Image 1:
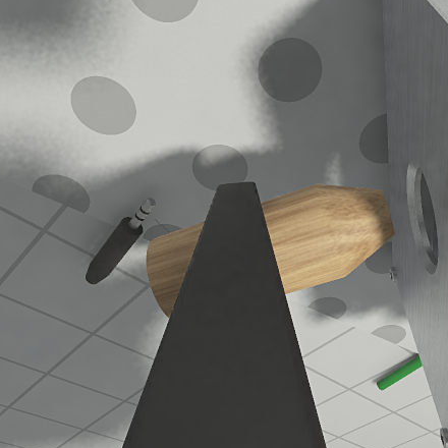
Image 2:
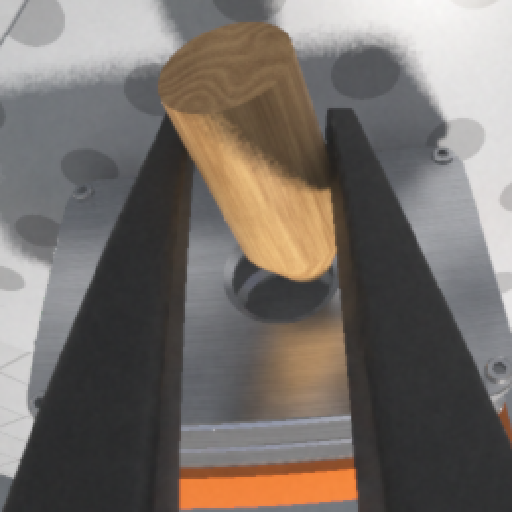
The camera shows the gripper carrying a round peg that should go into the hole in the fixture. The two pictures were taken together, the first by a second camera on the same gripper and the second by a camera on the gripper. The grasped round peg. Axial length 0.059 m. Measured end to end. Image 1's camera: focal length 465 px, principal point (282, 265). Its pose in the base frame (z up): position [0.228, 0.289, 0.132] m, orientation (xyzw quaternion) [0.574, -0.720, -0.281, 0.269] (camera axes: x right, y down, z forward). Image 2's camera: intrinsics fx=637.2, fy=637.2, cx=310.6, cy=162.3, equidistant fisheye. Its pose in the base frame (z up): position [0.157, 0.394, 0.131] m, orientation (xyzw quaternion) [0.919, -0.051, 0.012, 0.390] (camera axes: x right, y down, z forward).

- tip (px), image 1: (388, 212)
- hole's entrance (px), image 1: (420, 218)
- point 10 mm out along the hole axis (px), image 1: (382, 225)
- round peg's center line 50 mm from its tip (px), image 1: (202, 270)
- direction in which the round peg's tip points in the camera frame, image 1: [0.94, -0.29, -0.20]
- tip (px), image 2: (308, 261)
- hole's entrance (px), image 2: (281, 272)
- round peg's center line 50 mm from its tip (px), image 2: (240, 104)
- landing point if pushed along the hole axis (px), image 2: (311, 281)
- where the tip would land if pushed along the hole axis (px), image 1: (425, 205)

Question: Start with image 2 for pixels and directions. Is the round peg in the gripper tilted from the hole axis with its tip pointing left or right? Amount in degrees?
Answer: right, 8.8 degrees

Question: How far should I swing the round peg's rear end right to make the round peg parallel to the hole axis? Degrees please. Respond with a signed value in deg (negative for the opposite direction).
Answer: 8.8

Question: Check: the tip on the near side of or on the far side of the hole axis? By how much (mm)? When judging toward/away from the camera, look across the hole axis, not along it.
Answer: near side, 4.3 mm

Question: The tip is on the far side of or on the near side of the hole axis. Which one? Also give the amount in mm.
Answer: near side, 4.3 mm
